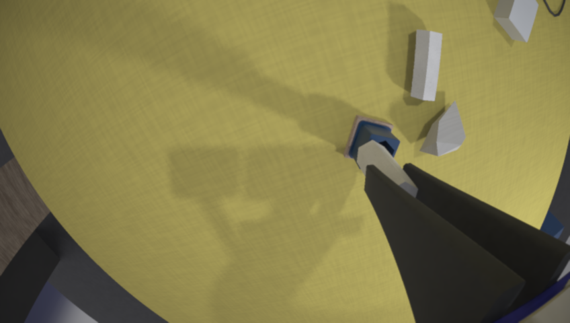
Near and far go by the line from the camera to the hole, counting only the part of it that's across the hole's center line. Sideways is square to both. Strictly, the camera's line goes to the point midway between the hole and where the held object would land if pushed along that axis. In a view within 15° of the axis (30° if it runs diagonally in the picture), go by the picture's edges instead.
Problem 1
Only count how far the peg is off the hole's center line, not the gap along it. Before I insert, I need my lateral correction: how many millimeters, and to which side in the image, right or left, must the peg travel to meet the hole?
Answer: 5 mm, right
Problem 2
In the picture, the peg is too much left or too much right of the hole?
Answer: Too much left
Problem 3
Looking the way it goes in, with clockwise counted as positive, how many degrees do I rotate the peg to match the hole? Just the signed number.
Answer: +13
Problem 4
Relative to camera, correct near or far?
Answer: Far
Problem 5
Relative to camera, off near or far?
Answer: Near
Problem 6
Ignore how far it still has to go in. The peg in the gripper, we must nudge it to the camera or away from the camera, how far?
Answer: Away from the camera, 7 mm.
